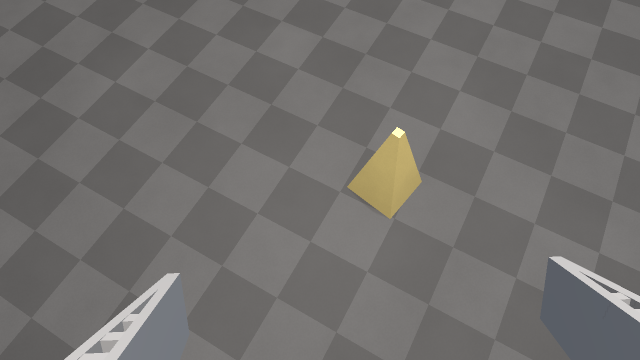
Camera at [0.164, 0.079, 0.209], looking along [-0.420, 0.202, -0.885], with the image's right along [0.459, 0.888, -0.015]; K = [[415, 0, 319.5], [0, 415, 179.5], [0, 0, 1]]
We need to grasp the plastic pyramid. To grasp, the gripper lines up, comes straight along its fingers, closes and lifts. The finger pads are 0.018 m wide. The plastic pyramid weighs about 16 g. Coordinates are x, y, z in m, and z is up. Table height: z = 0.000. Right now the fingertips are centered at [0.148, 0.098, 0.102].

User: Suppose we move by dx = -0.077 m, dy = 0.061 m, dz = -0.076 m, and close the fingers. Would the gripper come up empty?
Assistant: No.

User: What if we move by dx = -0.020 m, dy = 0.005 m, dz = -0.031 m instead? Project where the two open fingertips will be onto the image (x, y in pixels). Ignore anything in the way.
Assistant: [207, 262] and [472, 251]

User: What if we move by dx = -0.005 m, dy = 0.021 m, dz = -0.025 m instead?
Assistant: [266, 275] and [549, 263]
